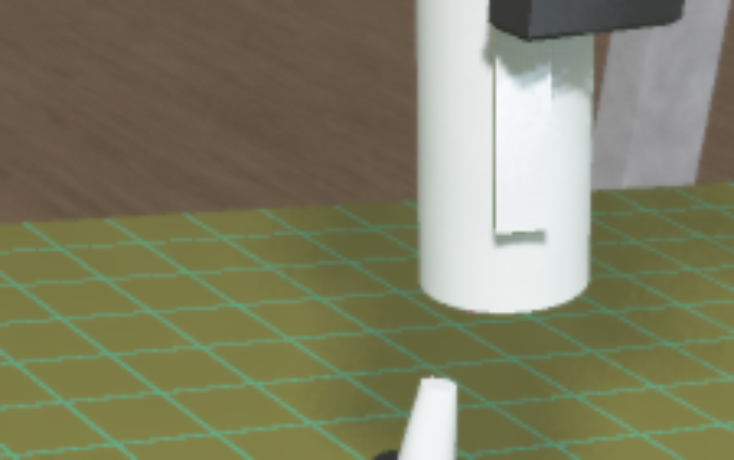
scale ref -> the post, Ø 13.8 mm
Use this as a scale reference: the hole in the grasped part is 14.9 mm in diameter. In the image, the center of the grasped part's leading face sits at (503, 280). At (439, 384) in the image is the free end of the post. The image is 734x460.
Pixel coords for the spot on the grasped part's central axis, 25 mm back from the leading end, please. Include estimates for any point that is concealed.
(504, 66)

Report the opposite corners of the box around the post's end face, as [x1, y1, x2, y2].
[421, 377, 457, 390]

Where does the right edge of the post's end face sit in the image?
(457, 387)

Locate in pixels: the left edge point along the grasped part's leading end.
(419, 278)

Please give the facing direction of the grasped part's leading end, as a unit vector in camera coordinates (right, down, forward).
[0.05, 0.89, 0.46]

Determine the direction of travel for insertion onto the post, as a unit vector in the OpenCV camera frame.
[-0.11, 0.92, 0.38]

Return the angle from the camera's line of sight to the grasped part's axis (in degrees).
66.3 deg

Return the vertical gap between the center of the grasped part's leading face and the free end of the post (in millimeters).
13 mm

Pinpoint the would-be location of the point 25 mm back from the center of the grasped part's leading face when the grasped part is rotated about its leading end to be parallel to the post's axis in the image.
(540, 62)

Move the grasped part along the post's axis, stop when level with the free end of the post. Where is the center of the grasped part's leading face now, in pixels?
(485, 386)

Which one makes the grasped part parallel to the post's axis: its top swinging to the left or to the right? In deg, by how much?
right, 8.4 deg

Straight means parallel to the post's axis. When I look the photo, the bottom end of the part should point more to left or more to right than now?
left

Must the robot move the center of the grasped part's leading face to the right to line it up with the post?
no

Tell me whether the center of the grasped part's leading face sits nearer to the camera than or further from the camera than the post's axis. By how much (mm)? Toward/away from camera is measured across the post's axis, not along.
further, 2 mm

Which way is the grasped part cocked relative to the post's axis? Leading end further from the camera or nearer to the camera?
further
